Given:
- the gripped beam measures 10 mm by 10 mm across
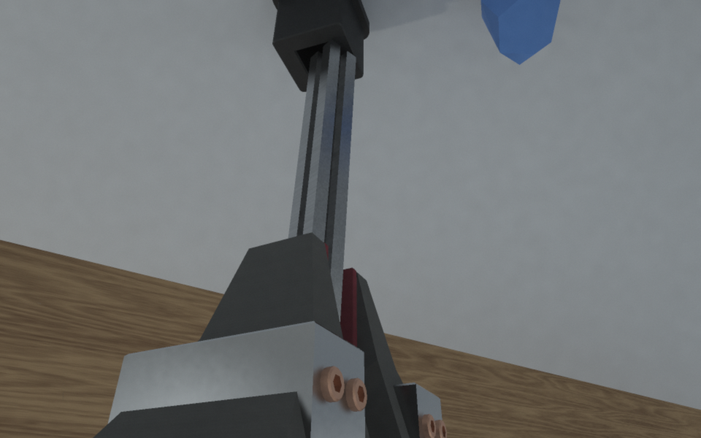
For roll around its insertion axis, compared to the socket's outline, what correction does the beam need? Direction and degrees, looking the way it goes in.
Clockwise 29°

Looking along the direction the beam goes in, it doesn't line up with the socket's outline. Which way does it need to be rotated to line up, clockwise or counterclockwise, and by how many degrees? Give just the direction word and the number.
clockwise 29

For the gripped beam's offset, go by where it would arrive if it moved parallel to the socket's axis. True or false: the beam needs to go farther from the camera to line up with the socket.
True

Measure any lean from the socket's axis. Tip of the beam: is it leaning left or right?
Right.

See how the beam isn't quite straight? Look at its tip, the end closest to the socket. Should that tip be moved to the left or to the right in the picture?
Left

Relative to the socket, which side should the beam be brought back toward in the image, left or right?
Left

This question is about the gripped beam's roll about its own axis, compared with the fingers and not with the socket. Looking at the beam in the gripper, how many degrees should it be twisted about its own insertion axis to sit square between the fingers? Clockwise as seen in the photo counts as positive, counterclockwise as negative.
22°
